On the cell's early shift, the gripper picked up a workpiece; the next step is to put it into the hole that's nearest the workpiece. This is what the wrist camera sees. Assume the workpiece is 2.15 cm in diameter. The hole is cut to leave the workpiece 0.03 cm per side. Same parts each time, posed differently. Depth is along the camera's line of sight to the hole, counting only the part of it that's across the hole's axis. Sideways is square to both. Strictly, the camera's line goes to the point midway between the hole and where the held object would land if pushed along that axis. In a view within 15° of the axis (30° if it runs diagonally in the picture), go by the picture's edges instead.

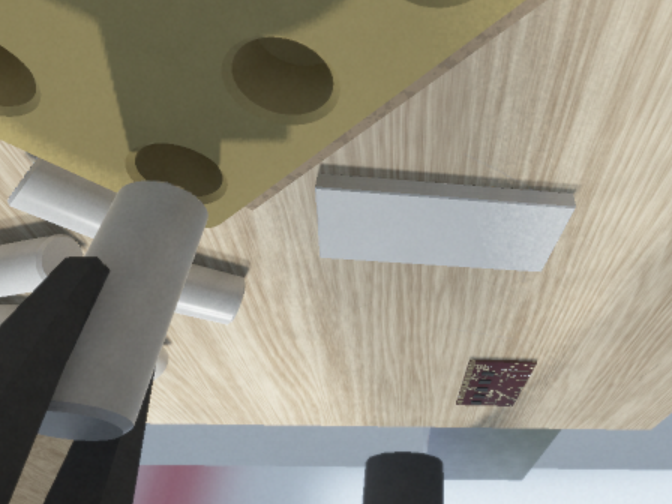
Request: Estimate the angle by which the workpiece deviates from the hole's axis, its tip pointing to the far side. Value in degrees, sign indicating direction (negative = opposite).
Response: 0

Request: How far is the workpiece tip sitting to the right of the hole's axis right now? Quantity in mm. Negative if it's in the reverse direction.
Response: 0.0
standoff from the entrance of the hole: 9.2 mm

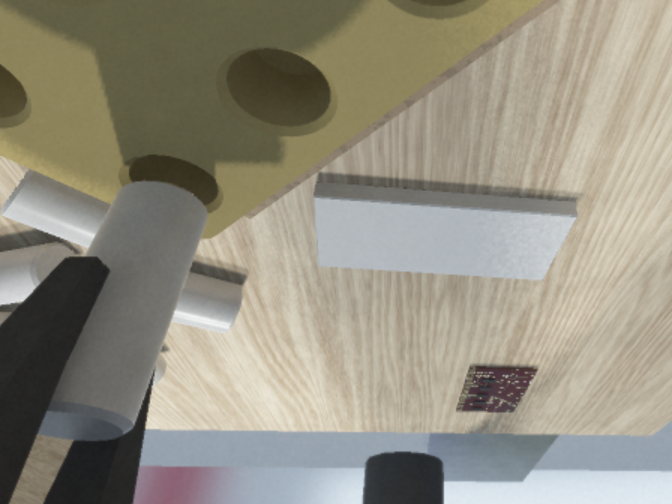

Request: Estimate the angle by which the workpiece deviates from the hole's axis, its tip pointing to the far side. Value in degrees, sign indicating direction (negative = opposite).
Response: 0

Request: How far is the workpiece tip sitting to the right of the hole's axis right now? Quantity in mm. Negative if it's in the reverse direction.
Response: 0.0
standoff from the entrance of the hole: 5.3 mm

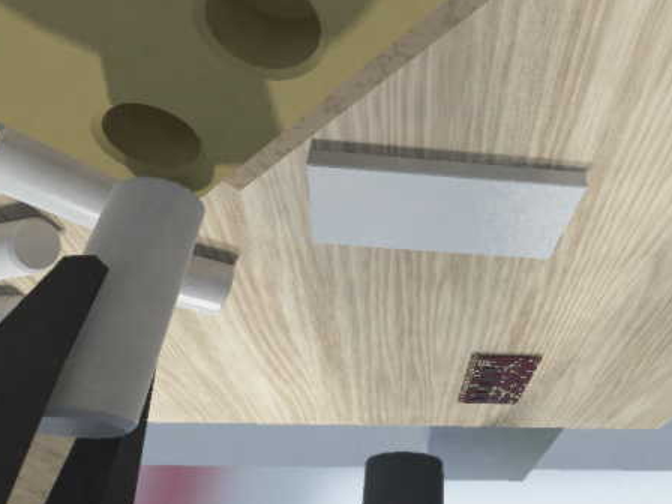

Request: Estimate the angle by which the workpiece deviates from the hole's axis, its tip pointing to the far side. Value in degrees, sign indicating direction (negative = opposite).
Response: -3

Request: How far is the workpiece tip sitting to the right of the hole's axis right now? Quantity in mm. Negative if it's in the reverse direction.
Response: 7.7
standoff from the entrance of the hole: 6.1 mm

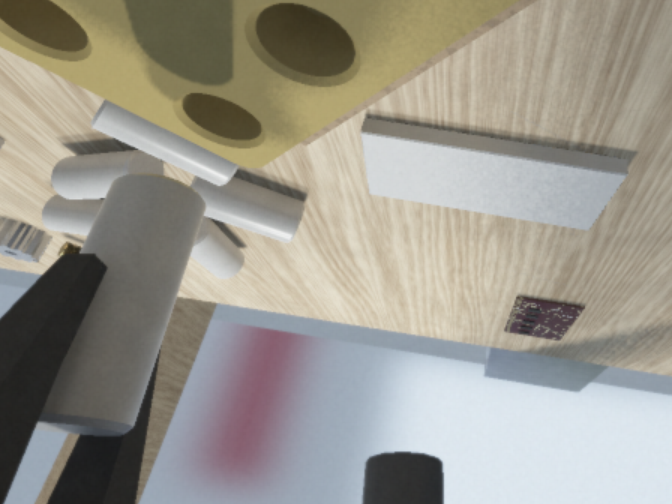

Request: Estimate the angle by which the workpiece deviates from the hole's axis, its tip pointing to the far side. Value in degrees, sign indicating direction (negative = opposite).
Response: 5

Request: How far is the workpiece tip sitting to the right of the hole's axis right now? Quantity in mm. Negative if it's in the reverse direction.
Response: -5.1
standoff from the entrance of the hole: 25.5 mm

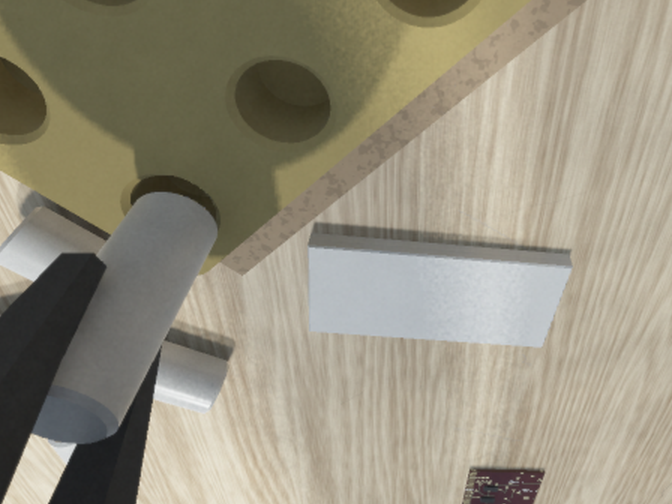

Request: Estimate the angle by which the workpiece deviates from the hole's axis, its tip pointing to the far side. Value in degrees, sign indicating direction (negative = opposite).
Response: -5

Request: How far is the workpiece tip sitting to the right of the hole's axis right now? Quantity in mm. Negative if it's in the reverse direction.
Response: 2.3
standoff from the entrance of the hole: 3.0 mm

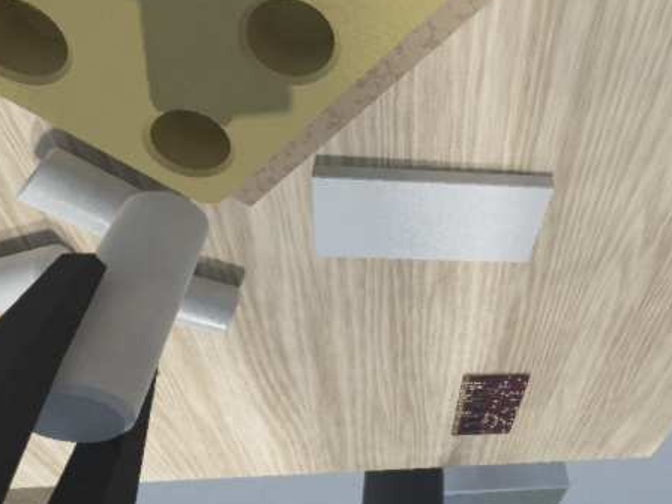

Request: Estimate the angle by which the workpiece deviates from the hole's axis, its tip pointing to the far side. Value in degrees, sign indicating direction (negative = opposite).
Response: 2

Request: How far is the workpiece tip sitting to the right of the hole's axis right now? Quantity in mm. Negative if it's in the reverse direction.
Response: 2.8
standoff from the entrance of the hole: 23.7 mm
